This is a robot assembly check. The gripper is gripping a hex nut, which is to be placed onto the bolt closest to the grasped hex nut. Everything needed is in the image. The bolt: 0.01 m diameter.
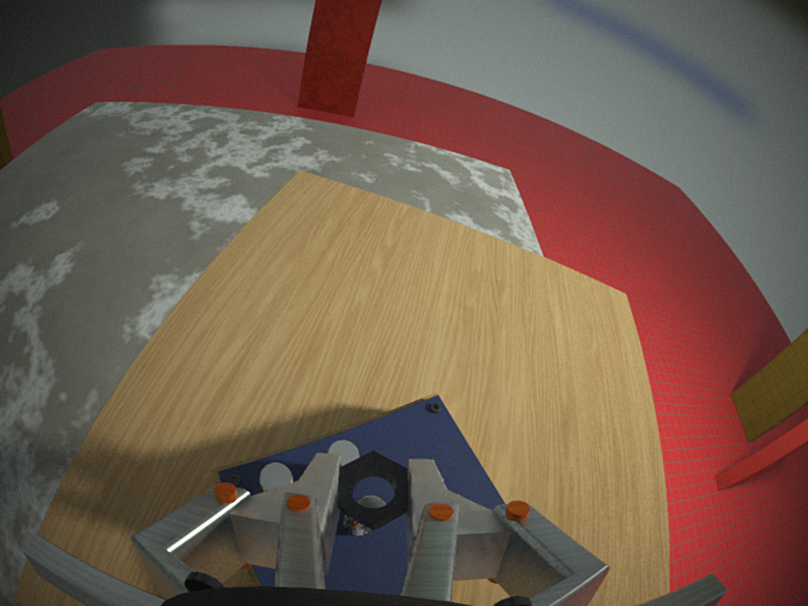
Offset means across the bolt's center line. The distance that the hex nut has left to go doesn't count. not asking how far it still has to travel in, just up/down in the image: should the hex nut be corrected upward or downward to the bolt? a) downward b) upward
a
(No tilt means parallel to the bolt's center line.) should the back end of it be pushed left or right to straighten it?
right
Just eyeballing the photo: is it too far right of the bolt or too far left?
It's too far left.
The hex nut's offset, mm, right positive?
-2 mm
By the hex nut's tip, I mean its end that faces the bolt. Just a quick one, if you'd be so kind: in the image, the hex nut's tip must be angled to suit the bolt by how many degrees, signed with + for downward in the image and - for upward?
-3°
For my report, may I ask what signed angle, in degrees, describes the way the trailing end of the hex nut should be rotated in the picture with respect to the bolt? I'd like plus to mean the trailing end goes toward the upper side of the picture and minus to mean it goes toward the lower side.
-3°
